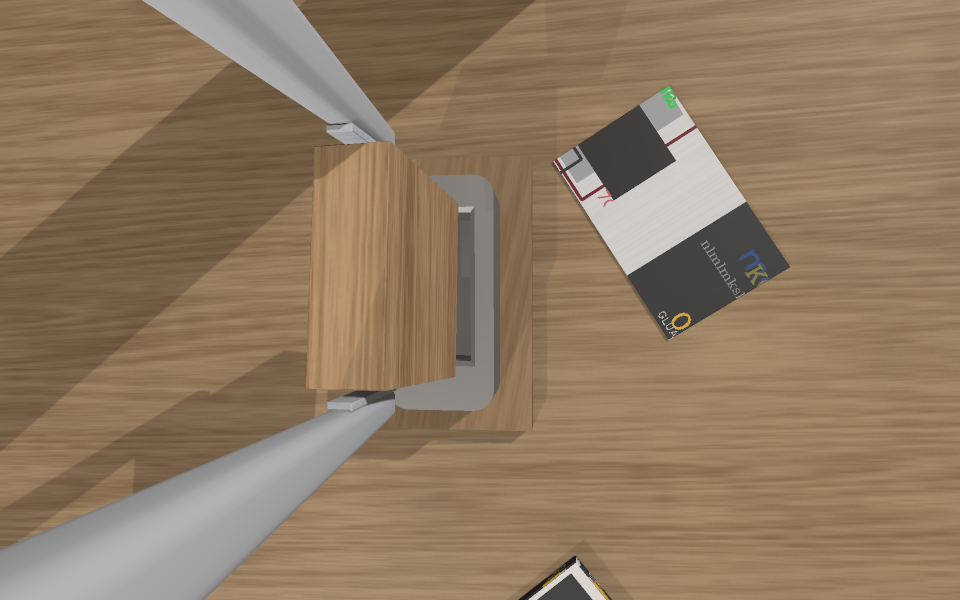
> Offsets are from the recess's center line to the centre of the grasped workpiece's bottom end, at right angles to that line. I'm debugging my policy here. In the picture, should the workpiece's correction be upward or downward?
Upward
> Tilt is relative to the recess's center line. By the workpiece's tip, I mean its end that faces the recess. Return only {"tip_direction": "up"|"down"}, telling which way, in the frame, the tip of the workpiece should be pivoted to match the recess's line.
{"tip_direction": "up"}
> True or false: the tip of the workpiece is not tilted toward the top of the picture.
True
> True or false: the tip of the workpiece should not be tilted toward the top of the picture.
False
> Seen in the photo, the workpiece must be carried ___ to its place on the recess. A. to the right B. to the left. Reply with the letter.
B
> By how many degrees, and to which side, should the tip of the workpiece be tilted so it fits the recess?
6° to the left
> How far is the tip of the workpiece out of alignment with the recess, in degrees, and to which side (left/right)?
6 degrees, right
